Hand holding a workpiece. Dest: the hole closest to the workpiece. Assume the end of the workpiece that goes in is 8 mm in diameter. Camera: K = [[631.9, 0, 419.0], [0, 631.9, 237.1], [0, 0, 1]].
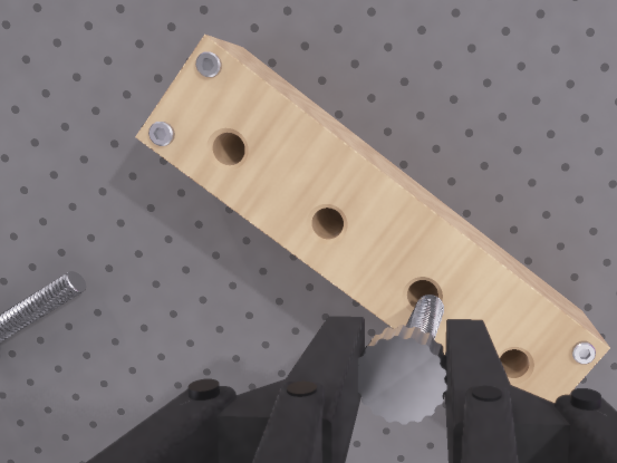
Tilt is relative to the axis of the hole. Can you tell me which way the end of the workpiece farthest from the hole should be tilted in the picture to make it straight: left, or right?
Right

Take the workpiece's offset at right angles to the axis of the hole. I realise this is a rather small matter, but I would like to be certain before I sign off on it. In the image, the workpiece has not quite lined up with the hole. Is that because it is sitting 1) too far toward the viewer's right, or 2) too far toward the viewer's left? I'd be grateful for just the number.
1

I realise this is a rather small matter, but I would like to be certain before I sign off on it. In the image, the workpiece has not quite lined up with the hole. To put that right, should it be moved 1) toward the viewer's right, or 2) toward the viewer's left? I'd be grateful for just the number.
2

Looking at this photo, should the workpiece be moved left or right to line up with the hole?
It should be moved left.

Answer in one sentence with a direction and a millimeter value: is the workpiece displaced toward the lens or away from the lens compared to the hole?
It is displaced 3 mm away from the lens.

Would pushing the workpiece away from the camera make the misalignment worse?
Yes
